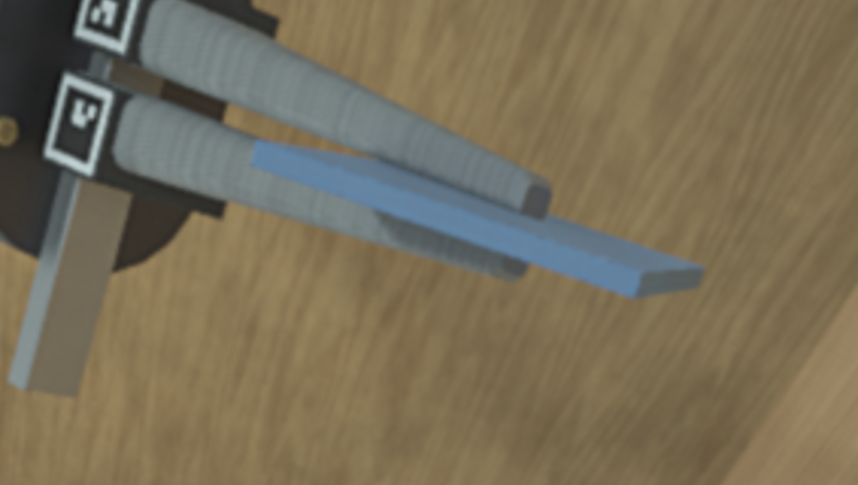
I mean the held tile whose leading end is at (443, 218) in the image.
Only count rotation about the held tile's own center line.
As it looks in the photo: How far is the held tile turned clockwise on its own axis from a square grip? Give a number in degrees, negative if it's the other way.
-2

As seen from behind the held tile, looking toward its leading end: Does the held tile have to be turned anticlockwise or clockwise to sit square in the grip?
anticlockwise

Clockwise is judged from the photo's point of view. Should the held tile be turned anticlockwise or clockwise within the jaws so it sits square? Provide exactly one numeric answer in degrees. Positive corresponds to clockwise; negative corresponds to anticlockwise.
2
